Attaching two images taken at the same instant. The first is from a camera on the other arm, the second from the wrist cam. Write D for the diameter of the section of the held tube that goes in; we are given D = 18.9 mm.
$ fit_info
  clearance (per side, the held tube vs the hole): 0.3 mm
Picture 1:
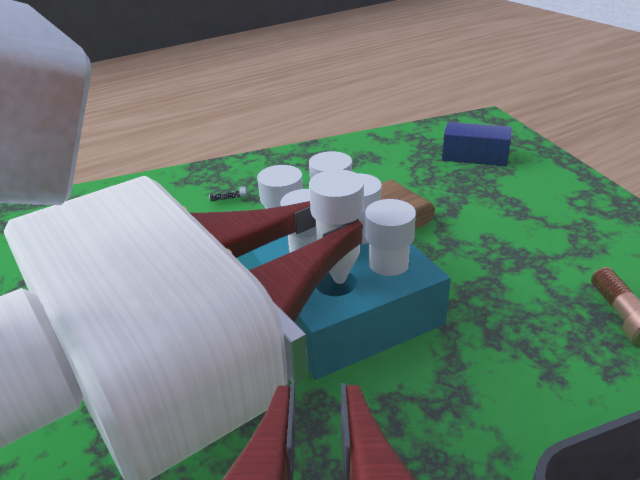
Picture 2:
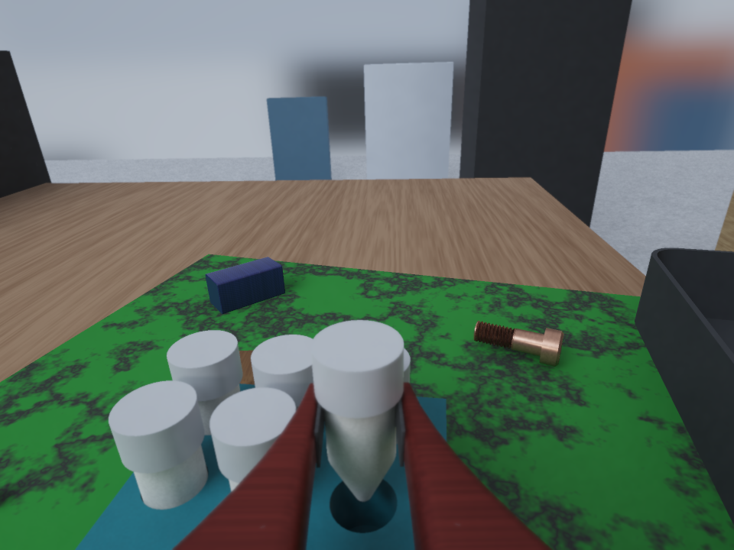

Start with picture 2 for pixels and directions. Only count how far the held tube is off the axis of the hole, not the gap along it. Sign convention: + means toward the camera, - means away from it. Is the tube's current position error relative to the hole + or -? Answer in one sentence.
The error is -.
